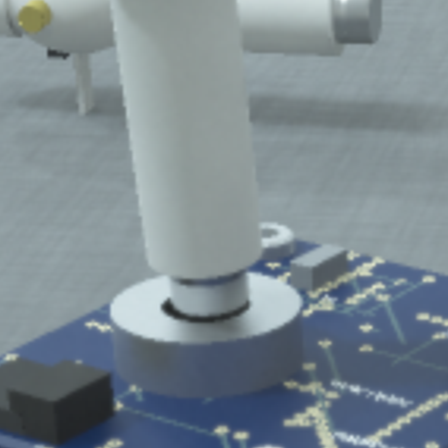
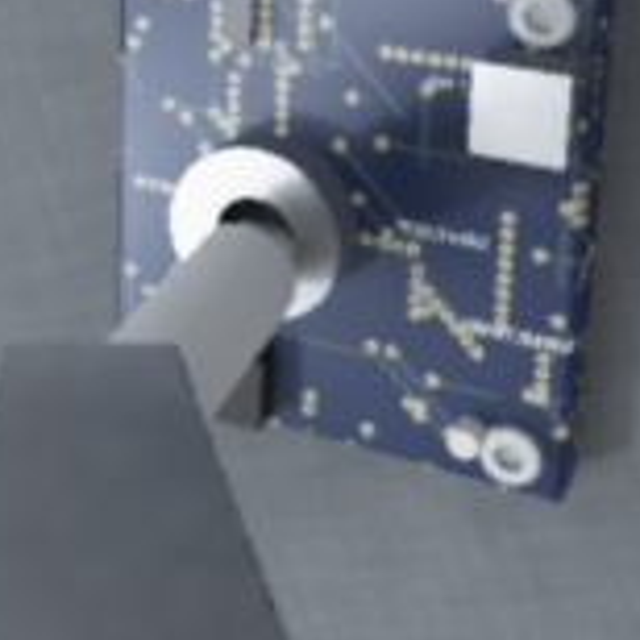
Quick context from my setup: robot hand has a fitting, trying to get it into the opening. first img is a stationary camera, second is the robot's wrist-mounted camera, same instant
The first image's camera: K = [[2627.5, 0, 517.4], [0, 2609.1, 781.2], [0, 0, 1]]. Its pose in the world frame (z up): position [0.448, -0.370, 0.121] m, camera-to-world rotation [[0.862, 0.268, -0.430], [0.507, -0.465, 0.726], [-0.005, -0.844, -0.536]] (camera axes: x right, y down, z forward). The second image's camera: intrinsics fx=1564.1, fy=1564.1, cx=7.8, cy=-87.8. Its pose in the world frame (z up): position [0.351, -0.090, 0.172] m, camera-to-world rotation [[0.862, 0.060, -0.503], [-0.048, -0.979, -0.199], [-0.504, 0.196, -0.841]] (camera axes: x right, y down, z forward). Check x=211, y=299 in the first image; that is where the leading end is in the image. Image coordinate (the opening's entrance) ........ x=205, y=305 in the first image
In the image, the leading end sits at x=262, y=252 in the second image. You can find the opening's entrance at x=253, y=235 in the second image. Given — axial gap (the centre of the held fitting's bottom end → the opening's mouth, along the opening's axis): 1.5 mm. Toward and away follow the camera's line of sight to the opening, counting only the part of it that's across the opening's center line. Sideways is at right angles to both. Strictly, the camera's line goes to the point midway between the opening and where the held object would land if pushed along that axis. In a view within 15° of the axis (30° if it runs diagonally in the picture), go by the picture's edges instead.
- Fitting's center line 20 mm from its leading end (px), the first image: x=188, y=117
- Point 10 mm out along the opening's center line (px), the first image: x=199, y=214
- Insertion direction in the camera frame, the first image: [0.01, 0.84, 0.54]
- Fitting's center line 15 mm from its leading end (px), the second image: x=209, y=317
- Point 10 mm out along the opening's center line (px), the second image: x=218, y=269
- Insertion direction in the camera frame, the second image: [0.50, -0.20, 0.84]
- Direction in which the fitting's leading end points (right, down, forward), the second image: [0.50, -0.27, 0.82]
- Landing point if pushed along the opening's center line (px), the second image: x=267, y=247
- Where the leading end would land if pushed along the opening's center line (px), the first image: x=212, y=312

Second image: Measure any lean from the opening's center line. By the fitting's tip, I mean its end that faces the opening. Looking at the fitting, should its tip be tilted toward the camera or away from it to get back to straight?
away

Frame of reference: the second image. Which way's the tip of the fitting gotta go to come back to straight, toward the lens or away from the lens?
Away
